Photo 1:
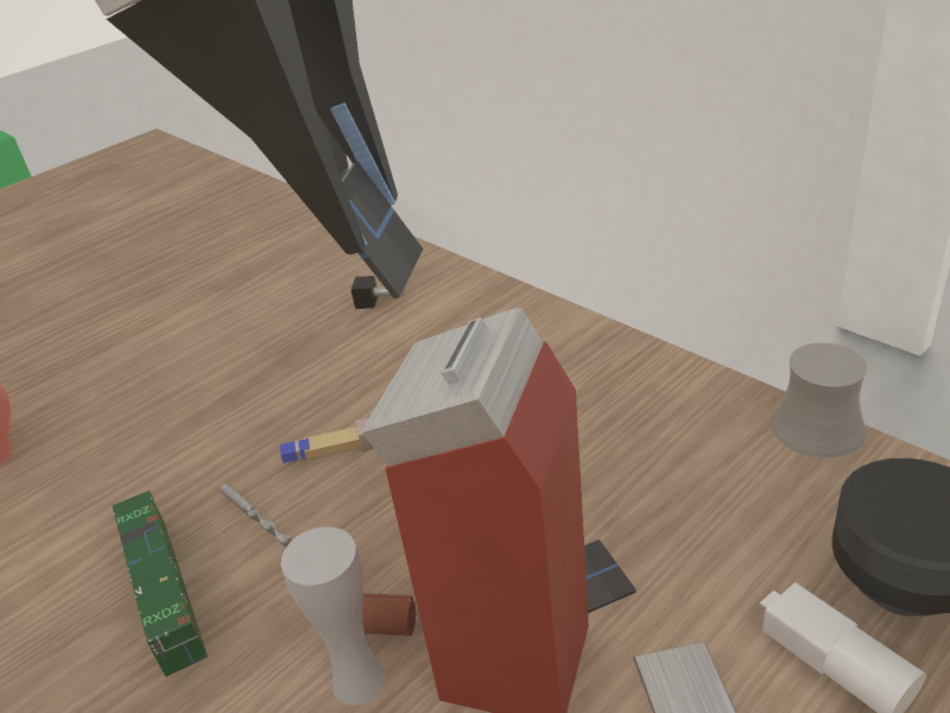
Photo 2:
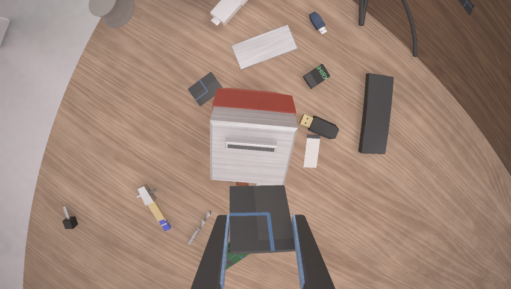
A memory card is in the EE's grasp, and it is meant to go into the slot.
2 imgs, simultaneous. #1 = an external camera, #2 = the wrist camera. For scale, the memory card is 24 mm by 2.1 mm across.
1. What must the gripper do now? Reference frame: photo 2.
Swing the memory card's tail end 4° left, pivoting on its leading end. Turn it 3° clockwise, as seen from its tail end. Shift the memory card 3.1 mm left and 0.5 mm to the far side. Then push it straight in.

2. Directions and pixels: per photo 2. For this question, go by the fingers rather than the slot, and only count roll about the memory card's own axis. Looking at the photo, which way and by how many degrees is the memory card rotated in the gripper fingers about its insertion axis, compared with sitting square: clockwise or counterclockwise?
clockwise, 3°

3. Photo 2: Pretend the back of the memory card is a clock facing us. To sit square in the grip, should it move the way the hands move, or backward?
It should move backward, 3°.

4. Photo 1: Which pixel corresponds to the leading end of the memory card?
(409, 273)

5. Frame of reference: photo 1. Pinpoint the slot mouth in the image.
(461, 343)

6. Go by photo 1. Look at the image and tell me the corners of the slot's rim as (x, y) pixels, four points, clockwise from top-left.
(470, 321), (476, 319), (451, 367), (444, 369)

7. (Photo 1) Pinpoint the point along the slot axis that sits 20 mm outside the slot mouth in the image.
(425, 290)

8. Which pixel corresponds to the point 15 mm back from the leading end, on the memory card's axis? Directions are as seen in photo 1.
(378, 232)

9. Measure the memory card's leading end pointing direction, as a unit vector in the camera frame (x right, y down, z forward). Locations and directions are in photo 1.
[0.55, 0.71, 0.44]

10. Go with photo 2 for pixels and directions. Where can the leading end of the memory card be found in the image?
(257, 186)

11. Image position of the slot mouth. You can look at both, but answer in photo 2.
(251, 148)

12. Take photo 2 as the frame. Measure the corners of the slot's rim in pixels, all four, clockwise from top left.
(227, 144), (274, 148), (274, 151), (227, 148)

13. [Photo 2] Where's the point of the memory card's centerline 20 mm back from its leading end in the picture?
(260, 225)

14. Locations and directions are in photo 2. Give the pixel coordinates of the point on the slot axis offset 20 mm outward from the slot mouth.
(250, 175)

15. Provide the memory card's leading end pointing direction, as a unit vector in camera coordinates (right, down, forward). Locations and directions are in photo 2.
[-0.07, -0.63, 0.77]

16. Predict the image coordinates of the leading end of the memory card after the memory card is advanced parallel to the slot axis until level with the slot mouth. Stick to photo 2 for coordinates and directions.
(257, 147)

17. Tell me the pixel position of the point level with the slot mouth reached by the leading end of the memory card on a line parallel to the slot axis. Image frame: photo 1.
(460, 348)
